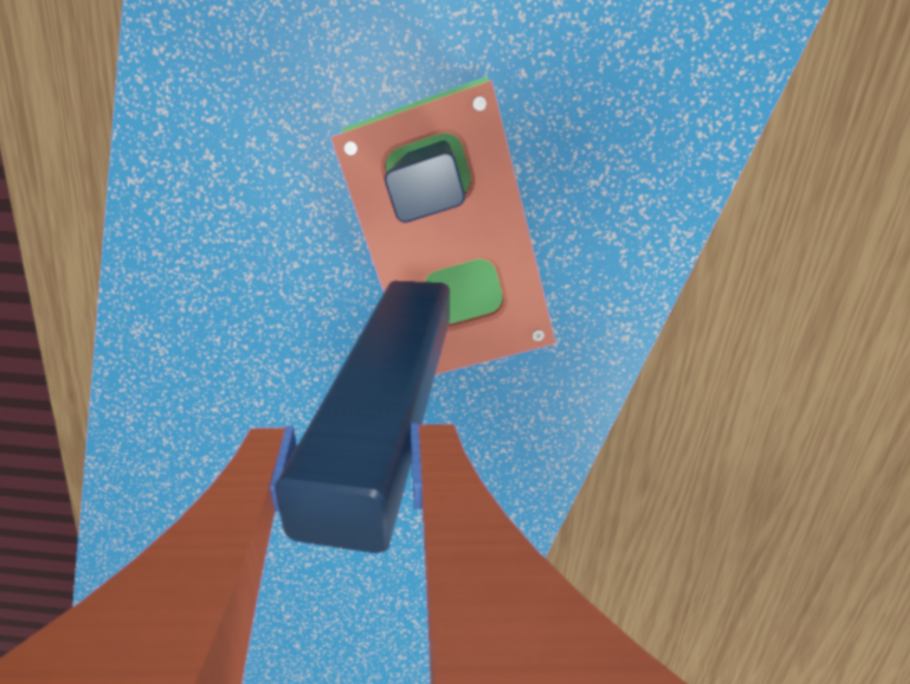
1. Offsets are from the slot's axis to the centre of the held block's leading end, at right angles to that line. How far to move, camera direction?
6.9 mm away from the camera.
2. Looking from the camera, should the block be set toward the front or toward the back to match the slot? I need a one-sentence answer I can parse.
It should be set toward the back.
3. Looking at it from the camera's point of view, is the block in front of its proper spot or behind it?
front
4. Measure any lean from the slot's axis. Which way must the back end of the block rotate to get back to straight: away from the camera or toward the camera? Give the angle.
Toward the camera, 6°
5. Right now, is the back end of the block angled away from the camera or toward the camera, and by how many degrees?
Away from the camera, 6 degrees
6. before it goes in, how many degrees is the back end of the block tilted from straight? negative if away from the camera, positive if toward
-6°
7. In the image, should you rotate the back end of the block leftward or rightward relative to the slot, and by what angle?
Rightward, 8°
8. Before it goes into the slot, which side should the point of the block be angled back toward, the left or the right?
It should be angled back toward the left.
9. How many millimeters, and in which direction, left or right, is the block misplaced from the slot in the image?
14.9 mm, left
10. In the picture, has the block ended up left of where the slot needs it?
Yes
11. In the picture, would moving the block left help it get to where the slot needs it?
No
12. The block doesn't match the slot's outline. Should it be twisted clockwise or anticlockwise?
anticlockwise
